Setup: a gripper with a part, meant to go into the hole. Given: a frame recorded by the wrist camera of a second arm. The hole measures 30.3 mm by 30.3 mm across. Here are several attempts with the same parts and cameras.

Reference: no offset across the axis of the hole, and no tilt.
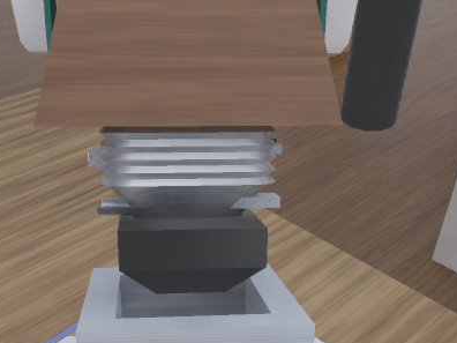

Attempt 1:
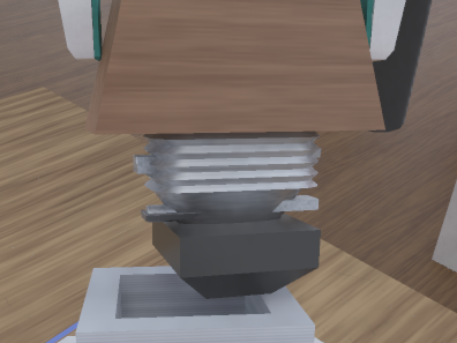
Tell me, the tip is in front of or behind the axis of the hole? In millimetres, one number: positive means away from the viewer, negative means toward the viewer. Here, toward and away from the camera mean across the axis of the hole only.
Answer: 1.3
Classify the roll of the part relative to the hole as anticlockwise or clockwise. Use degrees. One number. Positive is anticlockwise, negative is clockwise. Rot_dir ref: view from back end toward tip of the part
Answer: 10
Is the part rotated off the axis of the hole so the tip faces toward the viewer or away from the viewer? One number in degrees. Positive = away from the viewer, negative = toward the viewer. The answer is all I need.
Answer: 0
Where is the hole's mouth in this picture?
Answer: [188, 292]

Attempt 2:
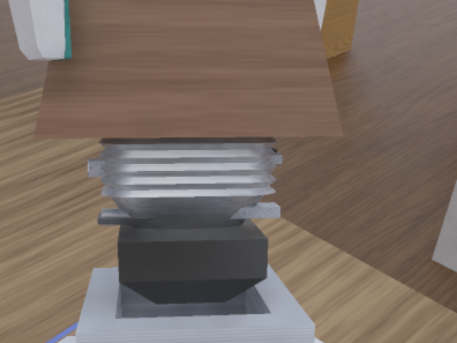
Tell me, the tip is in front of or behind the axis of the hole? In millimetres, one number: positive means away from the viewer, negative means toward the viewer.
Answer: -0.8
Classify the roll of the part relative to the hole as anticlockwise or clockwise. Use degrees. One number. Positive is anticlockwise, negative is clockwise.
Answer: 0
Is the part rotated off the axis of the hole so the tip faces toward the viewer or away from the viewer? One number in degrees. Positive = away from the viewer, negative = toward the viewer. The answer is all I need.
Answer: 0
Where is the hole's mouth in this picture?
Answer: [188, 292]

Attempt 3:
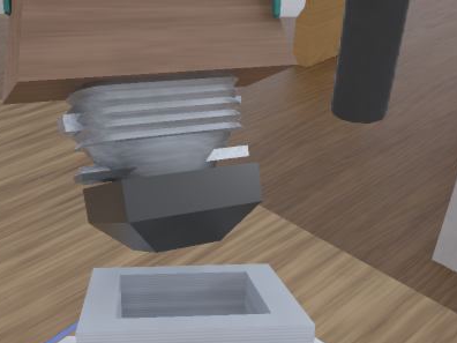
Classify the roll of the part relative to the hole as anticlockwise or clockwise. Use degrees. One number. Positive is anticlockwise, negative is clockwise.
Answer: 20
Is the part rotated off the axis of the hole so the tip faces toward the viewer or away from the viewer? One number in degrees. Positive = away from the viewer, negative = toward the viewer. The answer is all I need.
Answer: -8
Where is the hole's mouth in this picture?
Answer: [188, 292]

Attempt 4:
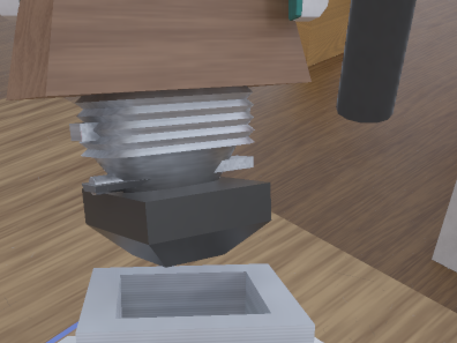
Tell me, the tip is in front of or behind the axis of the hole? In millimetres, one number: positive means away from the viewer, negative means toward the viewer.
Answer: -0.4
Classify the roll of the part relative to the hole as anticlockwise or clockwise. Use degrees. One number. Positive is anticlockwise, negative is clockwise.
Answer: 28
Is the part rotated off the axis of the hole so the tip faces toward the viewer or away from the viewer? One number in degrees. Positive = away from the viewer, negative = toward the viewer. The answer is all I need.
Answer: 0
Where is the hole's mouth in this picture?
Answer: [188, 292]

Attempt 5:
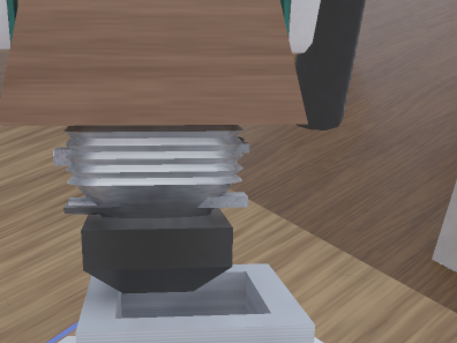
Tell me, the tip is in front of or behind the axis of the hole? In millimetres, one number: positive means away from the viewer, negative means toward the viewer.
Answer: -0.2
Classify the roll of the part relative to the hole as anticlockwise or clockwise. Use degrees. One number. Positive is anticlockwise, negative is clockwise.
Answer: 0
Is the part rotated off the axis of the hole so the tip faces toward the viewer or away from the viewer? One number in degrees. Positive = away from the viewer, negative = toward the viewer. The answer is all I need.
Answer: 0
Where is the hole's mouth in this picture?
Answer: [188, 292]

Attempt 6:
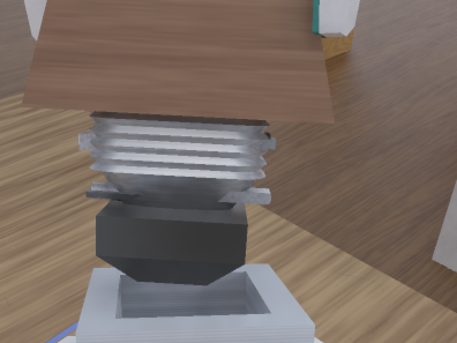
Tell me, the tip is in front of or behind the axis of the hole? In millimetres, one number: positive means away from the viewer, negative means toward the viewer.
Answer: -0.2
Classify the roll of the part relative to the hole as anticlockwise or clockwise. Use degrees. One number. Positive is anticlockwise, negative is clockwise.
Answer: -7
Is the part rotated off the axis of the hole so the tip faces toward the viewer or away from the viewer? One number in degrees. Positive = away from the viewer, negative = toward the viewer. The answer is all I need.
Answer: 1
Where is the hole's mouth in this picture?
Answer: [188, 292]

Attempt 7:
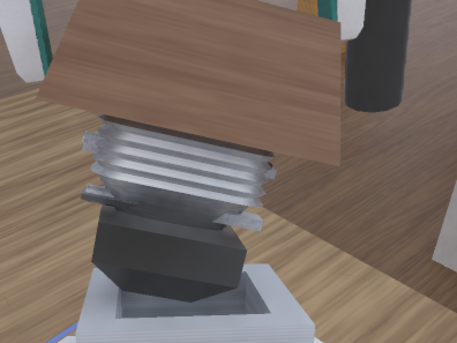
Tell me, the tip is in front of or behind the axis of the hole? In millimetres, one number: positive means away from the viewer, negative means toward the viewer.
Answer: -0.9
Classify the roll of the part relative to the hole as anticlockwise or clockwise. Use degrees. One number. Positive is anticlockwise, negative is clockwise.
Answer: 1
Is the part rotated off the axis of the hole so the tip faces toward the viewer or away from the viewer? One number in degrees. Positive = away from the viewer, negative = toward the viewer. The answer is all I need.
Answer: 1
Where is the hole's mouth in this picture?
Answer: [188, 292]
